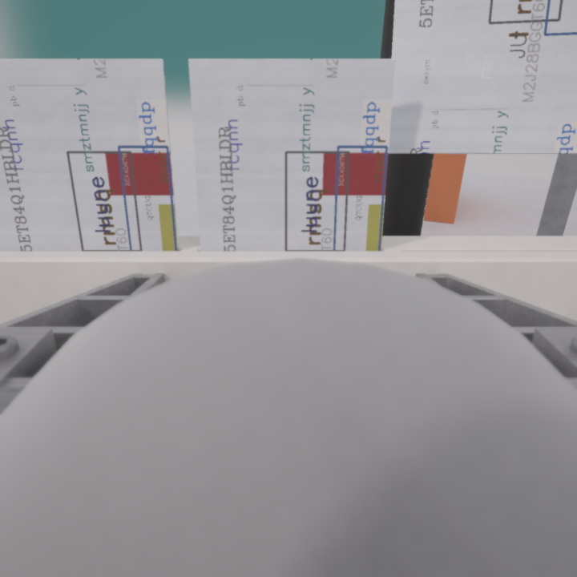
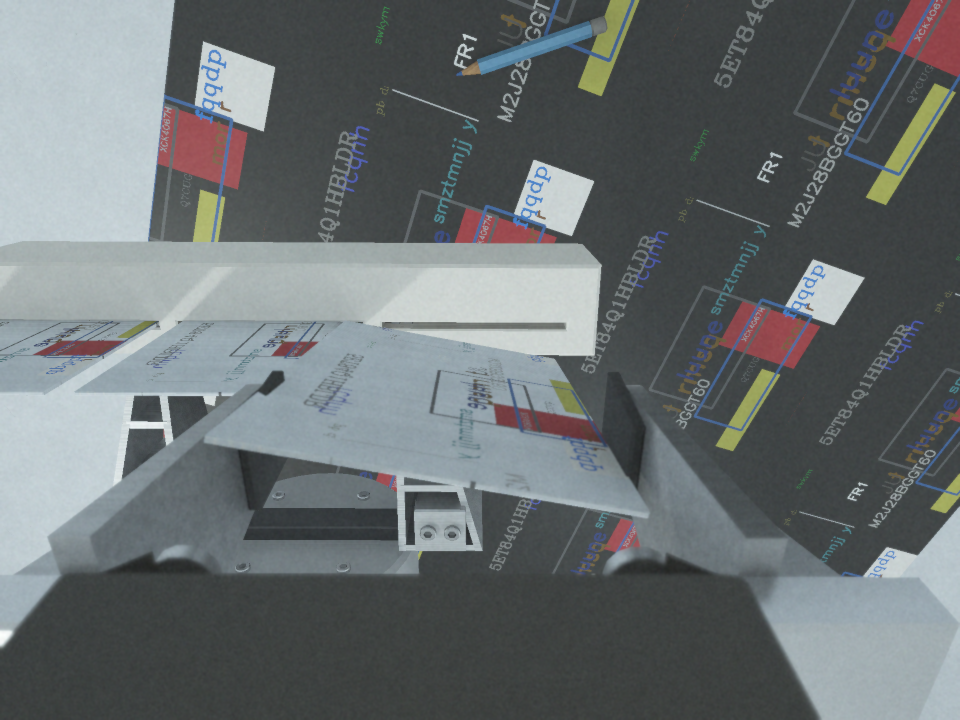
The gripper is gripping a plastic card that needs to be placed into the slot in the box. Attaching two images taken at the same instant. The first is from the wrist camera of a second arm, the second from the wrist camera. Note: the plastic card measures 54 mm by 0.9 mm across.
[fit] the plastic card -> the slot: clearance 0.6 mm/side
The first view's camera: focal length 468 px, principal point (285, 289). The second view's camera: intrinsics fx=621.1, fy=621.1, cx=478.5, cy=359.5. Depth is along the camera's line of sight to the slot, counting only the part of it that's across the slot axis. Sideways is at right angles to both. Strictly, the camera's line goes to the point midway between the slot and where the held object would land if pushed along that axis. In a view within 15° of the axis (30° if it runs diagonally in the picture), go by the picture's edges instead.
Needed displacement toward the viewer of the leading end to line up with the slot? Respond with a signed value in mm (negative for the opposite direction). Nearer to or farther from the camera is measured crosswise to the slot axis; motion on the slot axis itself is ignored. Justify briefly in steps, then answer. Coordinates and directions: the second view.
The second view: leading end at (450, 341), slot at (474, 326)
The first view: leading end at (481, 153), slot at (493, 249)
Let g be the gap along the axis, d the offset away from the second view's camera, and s the offset to the right in the second view
s ≈ -6.2 mm
In the second view it looks 3.9 mm out along the axis: 0.3 g + 0.95 d + 0.05 s = 3.9
In the first view it looks 27.0 mm out along the axis: 0.97 g - 0.23 d + 0.09 s = 27.0
Solving: g = 27.4 mm, d = -4.2 mm
=> -4.2
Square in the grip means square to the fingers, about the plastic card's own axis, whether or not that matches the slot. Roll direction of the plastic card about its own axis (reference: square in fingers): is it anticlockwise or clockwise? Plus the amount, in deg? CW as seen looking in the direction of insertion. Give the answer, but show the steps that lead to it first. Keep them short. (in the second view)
Across its leading end, its midline runs from (350, 323) to (548, 359)
Square in the fingers, that would run from (349, 341) to (551, 341)
So it's rolled about 10° clockwise
=> Clockwise, 10°
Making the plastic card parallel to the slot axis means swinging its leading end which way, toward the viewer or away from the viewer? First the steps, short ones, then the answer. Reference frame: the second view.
If it were straight, the plastic card would be seen about 19° from end-on
It's seen about 11° from end-on
Its tail end leans 19 - 11 = 8° toward the viewer, so its leading end points away from the viewer
=> Toward
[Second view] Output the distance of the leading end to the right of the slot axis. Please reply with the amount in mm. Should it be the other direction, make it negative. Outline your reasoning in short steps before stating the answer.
Leading end at (450, 341), slot at (474, 326)
Gap along the axis ≈ 27.5 mm
Pushed straight in, it lands at (454, 311)
Its miss has a component of 20.7 px to the left
Scale that way ≈ 3.36 px/mm
Offset = 20.7 / 3.36 = 6.2 mm
=> -6.2
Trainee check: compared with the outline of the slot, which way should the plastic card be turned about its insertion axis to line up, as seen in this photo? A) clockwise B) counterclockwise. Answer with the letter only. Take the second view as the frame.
B
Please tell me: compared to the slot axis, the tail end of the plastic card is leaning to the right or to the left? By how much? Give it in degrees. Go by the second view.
0°
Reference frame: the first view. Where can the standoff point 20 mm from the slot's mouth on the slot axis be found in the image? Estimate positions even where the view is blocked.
(504, 181)
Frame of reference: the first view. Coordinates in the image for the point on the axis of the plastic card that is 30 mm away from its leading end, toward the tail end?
(493, 40)
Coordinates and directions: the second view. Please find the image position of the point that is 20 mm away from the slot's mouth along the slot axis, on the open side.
(473, 348)
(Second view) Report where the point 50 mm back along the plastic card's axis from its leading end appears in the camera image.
(442, 395)
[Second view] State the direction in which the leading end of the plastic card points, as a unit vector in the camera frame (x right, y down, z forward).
[-0.02, -0.22, 0.98]
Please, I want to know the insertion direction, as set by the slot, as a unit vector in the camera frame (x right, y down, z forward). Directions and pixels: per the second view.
[0.00, -0.35, 0.94]
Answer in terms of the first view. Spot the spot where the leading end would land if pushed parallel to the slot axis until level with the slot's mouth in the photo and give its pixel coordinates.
(468, 246)
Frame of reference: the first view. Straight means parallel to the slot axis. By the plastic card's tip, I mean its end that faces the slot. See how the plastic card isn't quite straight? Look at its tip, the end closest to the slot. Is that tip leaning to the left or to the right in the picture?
Right
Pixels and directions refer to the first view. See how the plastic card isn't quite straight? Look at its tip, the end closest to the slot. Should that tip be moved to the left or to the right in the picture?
Left
